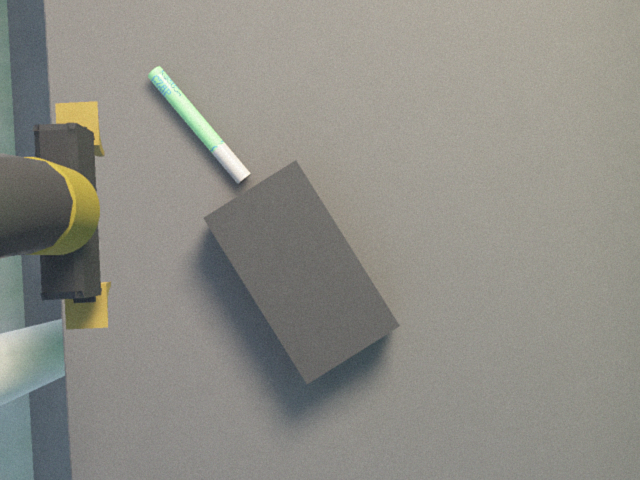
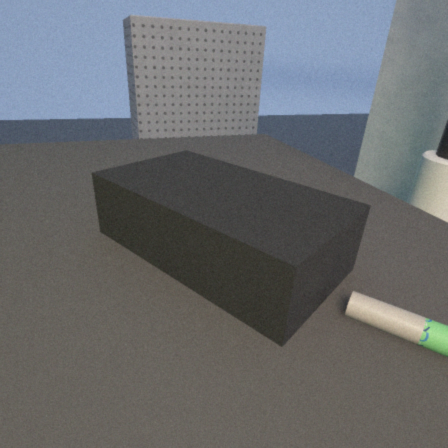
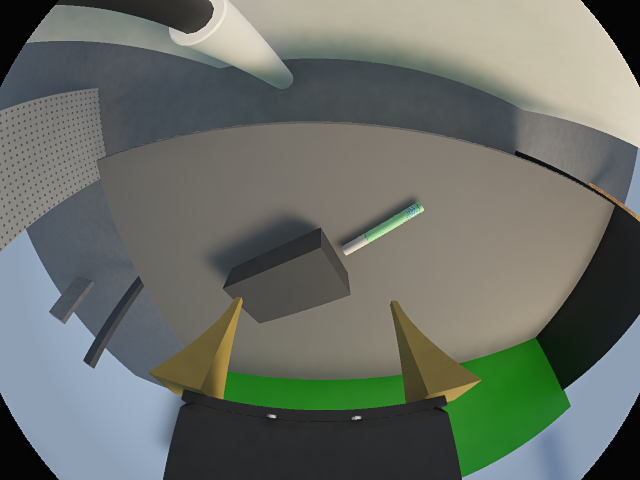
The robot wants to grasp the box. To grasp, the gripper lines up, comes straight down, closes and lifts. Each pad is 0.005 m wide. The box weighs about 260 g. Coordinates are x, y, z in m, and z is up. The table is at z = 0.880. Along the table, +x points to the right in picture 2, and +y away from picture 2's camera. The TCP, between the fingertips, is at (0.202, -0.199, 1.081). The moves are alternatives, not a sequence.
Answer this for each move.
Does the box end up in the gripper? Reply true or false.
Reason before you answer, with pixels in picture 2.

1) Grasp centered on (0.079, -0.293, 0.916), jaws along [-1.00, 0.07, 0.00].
Open fingertips: (190, 277) and (377, 292)
Their height above the table: 0.036 m
Way in: clear.
The fingers overlap it by 0.018 m from their tips.
They meet a corner or a slope.
That's too steep for friction to hold.
Answer: false

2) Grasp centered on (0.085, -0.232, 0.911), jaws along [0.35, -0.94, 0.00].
Open fingertips: (247, 208) and (316, 278)
Their height above the table: 0.031 m
Way in: a finger hits the box at (324, 244).
Answer: false
